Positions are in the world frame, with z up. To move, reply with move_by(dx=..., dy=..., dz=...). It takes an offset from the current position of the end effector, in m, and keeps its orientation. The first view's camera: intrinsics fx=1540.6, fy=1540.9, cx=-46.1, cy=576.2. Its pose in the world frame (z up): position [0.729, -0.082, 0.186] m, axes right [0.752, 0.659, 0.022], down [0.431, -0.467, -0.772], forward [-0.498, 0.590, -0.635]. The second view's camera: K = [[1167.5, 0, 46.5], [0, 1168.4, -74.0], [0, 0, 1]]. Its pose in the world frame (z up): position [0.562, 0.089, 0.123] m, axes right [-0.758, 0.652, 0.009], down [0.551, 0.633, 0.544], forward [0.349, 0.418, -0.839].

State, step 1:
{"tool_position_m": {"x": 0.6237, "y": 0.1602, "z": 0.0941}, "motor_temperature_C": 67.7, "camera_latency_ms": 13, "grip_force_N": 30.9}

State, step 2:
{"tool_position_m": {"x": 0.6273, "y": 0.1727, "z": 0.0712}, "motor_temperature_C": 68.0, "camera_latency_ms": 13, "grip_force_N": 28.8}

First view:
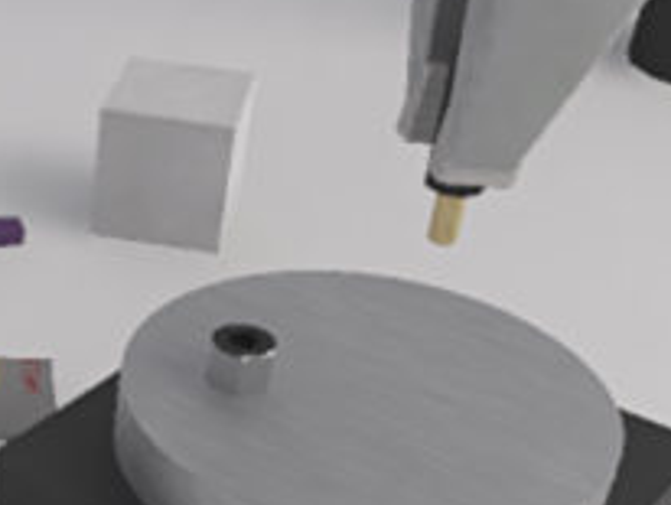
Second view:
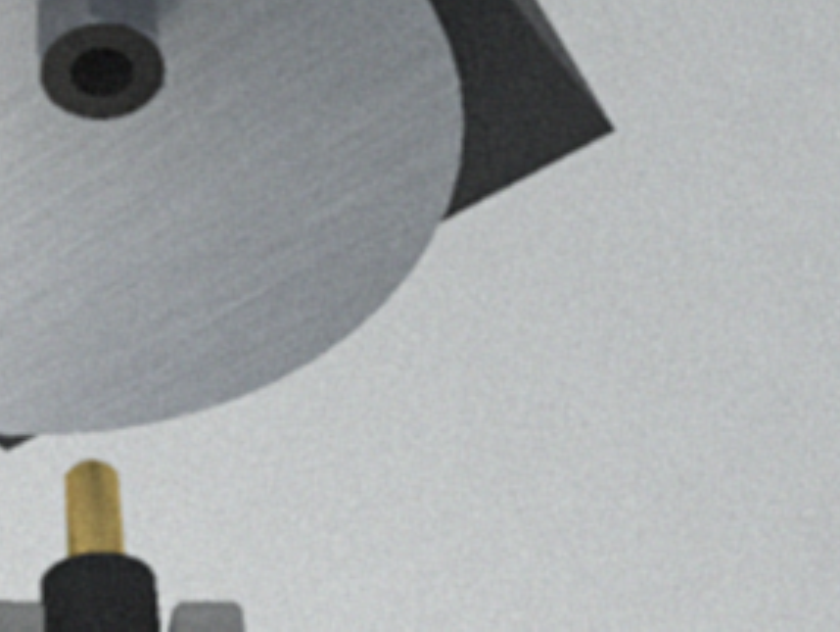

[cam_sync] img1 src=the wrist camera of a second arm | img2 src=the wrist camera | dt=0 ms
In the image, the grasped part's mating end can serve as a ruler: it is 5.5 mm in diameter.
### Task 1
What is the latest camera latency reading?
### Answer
13 ms
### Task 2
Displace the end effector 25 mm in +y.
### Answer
move_by(dx=0.0000, dy=0.0250, dz=0.0000)
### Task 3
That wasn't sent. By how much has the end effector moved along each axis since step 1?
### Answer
{"x": 0.0036, "y": 0.0125, "z": -0.0229}
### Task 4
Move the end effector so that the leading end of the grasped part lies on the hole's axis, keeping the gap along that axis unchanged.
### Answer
move_by(dx=-0.0233, dy=-0.0254, dz=0.0000)
